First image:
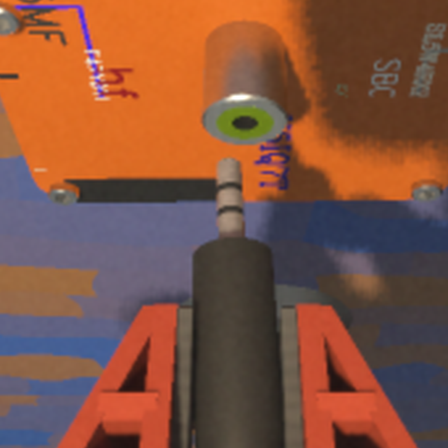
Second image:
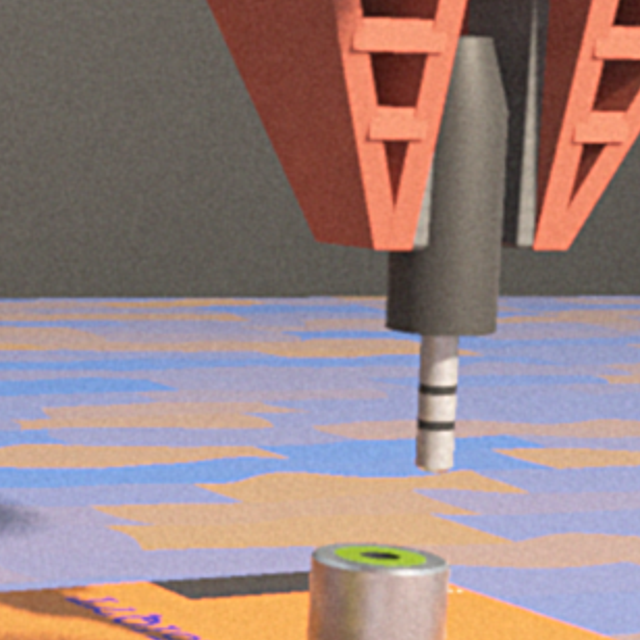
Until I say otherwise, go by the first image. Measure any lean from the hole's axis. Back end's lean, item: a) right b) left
a

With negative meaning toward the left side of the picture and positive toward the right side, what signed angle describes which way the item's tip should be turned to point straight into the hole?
+2°

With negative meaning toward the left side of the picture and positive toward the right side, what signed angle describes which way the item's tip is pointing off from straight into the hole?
-2°

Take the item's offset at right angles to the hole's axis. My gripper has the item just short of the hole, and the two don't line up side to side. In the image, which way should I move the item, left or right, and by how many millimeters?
Right, 2 mm

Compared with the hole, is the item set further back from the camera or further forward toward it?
Further forward

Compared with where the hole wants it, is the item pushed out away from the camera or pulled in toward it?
Pulled in
